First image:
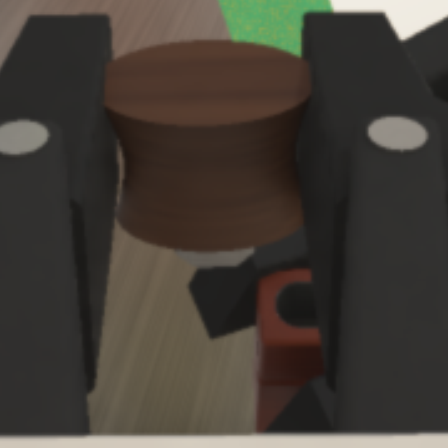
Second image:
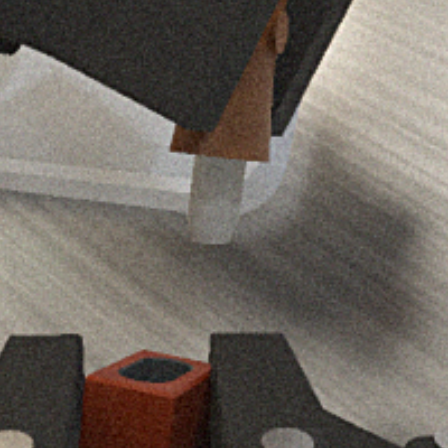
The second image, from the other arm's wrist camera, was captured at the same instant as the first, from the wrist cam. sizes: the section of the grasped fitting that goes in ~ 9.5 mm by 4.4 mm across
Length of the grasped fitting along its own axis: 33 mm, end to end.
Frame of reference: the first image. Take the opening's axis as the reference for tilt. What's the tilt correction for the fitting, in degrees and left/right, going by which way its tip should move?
2° left
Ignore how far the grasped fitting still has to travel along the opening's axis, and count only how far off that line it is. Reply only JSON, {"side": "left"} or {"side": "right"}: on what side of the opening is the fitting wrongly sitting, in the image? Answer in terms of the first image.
{"side": "left"}
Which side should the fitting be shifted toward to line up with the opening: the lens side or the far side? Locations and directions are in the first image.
the far side
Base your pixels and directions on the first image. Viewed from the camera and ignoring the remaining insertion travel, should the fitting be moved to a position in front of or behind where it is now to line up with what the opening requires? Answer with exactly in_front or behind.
behind
